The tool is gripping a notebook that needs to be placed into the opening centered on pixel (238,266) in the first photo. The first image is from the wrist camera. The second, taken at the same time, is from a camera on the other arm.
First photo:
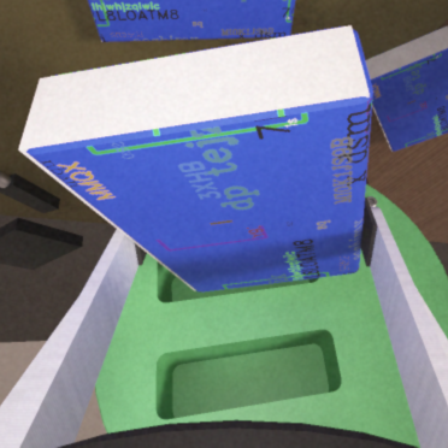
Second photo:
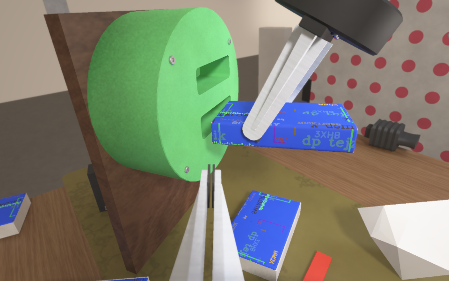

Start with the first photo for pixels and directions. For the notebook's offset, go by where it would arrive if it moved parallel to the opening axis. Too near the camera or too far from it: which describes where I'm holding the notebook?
Too near the camera.
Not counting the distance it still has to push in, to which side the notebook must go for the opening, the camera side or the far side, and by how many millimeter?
To the far side, 1.0 mm.
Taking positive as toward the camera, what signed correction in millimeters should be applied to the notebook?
-1.0 mm
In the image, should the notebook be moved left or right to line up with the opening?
Left
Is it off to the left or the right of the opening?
right
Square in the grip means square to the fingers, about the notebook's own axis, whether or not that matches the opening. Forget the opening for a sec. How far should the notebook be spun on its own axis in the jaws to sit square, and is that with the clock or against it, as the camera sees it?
5 degrees with the clock
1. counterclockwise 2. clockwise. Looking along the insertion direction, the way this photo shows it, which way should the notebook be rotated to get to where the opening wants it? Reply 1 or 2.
1
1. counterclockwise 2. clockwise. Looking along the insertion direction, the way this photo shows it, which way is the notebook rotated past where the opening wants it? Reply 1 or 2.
2
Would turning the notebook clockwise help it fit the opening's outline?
No.
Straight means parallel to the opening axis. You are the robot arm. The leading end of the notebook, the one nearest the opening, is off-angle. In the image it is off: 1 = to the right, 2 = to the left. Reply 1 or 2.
1
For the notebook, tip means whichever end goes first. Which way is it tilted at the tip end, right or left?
right
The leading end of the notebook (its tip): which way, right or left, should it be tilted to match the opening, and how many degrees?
Left, 10°
